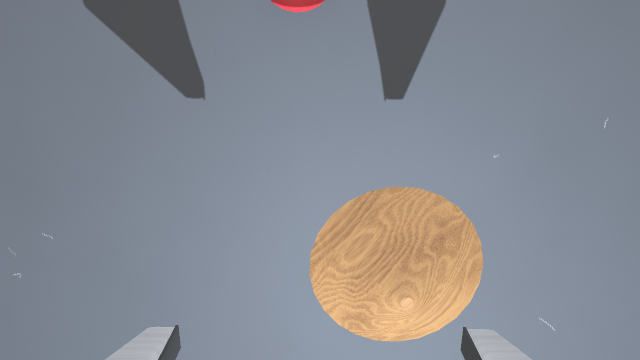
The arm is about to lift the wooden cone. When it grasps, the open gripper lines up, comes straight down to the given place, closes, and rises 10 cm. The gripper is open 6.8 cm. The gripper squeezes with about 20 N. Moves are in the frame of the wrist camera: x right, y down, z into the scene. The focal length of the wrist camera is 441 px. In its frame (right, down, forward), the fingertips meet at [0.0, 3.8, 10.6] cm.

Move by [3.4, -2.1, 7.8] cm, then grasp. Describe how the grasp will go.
It slips out as the fingers close.
